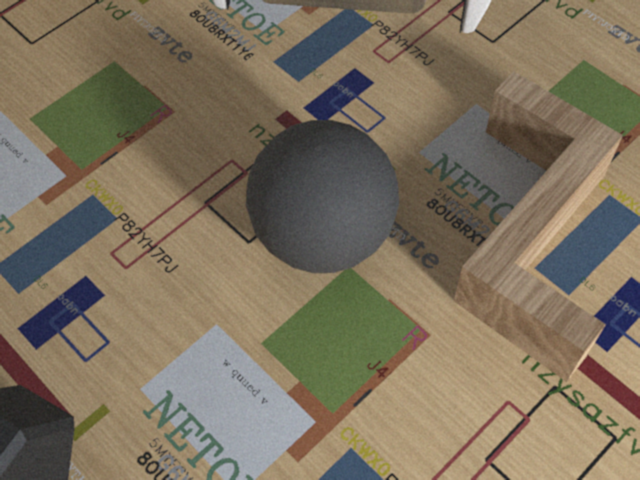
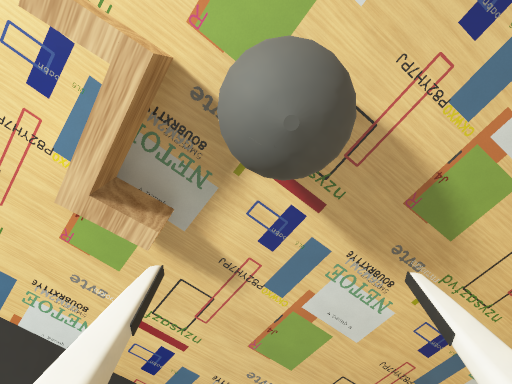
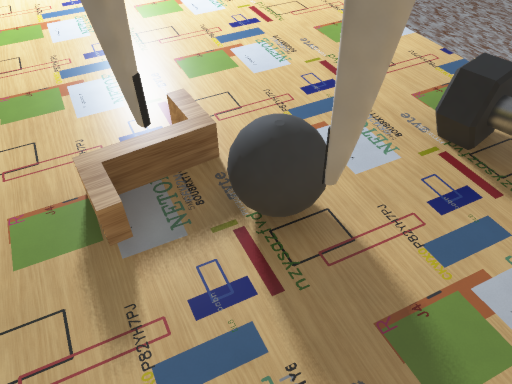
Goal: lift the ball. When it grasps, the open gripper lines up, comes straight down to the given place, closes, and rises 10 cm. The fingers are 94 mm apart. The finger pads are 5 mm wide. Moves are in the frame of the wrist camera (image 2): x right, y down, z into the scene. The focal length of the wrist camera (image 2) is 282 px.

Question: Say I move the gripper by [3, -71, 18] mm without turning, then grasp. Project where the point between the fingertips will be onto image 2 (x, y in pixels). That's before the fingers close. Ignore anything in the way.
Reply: [287, 104]

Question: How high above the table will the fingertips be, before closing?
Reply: 38 mm

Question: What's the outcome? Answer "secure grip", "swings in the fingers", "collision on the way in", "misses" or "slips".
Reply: secure grip

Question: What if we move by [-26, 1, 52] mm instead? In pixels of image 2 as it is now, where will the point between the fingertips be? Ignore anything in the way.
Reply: [230, 249]

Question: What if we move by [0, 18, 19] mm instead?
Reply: [279, 300]

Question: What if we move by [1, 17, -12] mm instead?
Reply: [289, 330]

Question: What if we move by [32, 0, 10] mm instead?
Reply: [356, 266]

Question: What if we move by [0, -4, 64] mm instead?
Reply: [273, 235]

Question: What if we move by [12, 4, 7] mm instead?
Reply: [310, 278]
